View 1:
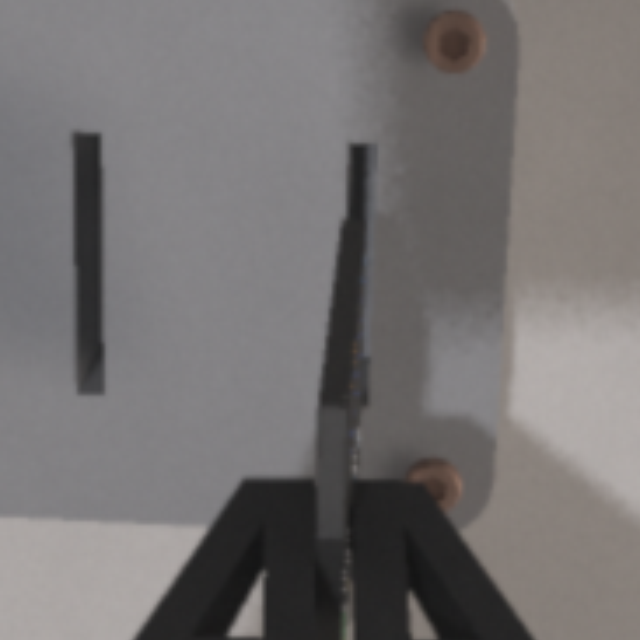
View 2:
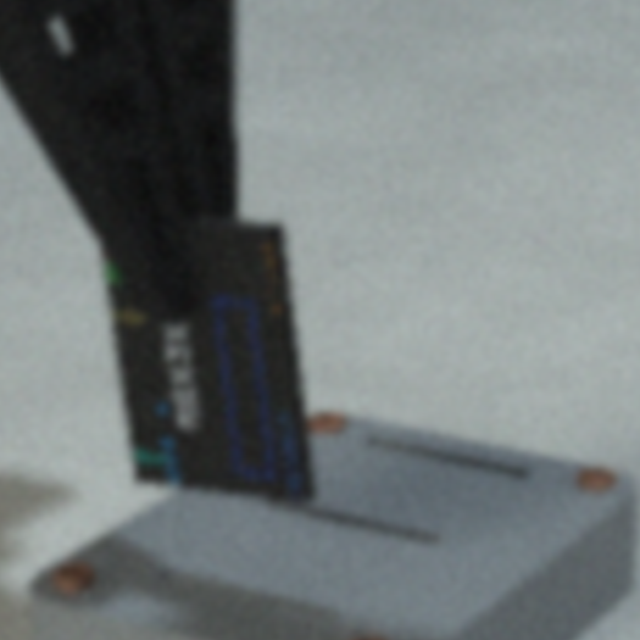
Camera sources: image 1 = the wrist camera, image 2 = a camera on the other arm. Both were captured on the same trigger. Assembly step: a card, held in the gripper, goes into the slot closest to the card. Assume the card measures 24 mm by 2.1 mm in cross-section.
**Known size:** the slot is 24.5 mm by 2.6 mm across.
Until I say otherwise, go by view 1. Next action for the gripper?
Swing the card's rear end 5 degrees toward the camera, pivoting on its leading end. Shift the card 2.3 mm toward the camera. Then guide it straight in.
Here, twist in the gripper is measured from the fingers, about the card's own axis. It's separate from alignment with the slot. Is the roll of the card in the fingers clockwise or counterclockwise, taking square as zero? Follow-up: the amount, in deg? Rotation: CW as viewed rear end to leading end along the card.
0 degrees
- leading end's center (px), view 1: (350, 353)
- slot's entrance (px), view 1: (358, 278)
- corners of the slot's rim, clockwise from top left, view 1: (347, 142), (377, 143), (368, 408), (339, 406)
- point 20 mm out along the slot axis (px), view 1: (348, 359)
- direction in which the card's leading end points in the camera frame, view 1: [0.07, -0.42, 0.91]
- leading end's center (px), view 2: (224, 491)
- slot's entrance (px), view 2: (245, 593)
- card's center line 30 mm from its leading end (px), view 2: (190, 237)
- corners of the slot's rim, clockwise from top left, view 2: (153, 575), (166, 567), (340, 610), (328, 619)
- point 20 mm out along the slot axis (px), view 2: (238, 434)
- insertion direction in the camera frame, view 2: [0.00, 0.89, 0.45]
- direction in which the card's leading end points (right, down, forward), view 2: [0.08, 0.91, 0.41]
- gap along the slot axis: 12.4 mm
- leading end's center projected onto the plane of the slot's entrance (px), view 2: (229, 588)
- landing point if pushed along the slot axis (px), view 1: (356, 303)
